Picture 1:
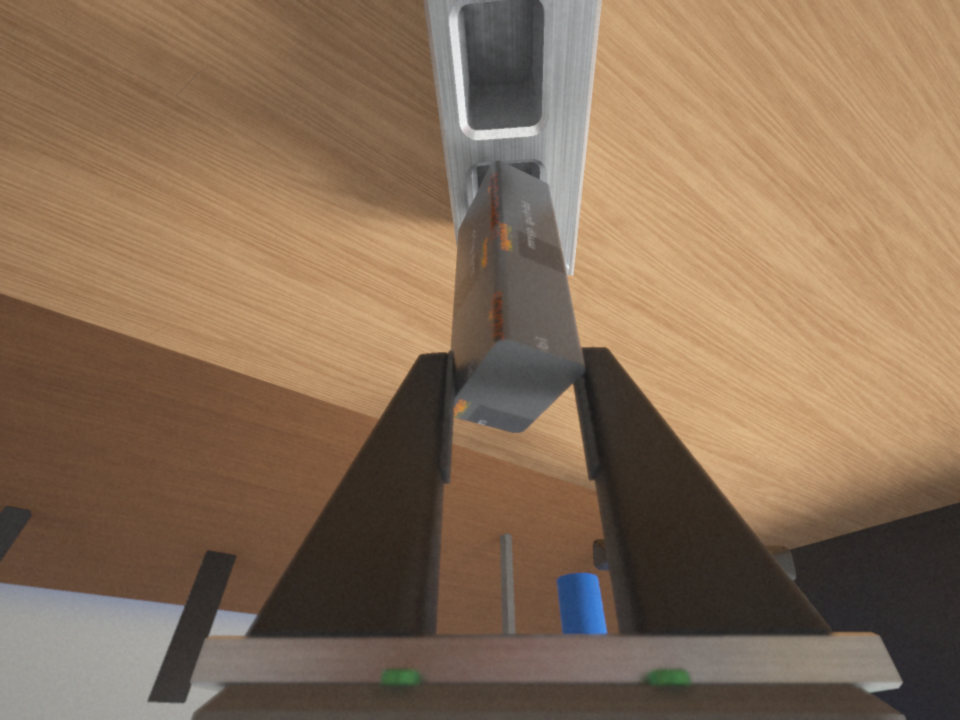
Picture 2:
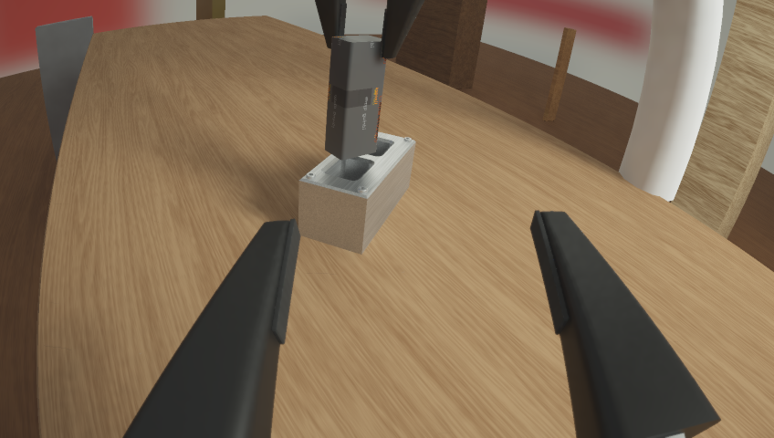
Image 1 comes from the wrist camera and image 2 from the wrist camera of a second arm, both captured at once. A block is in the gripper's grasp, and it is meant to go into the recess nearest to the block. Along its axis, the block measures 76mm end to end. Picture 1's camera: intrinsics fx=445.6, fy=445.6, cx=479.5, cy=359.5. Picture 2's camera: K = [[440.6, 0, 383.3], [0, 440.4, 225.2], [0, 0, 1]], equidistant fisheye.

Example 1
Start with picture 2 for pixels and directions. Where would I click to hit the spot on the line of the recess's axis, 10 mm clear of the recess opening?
(349, 152)
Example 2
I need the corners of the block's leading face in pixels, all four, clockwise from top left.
(323, 149), (358, 141), (377, 151), (341, 160)
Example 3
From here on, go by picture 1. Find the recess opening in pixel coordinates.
(507, 210)
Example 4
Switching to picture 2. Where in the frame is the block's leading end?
(350, 150)
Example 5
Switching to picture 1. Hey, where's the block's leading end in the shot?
(502, 211)
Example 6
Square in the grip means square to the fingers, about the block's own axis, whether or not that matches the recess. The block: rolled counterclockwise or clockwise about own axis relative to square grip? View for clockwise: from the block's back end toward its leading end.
clockwise
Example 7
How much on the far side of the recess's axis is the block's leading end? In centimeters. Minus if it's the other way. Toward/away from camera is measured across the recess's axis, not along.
-0.53
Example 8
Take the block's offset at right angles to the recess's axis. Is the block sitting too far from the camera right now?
No
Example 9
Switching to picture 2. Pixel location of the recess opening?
(348, 166)
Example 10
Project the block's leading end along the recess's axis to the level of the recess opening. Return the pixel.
(349, 162)
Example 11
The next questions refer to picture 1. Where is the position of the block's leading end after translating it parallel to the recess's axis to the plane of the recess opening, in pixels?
(501, 196)
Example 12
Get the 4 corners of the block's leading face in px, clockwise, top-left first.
(494, 157), (553, 186), (509, 255), (456, 234)
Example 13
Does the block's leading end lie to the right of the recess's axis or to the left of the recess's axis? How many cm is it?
0.16 cm left
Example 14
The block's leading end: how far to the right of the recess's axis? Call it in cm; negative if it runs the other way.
-0.16
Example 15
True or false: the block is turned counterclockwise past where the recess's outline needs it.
False
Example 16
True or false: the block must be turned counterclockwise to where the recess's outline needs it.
True
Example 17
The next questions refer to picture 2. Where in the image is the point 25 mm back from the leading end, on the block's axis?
(353, 115)
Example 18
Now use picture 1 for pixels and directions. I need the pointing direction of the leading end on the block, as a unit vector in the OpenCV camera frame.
[0.01, -0.75, 0.66]
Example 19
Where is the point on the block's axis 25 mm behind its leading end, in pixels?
(504, 256)
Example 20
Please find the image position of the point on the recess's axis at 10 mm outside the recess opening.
(508, 225)
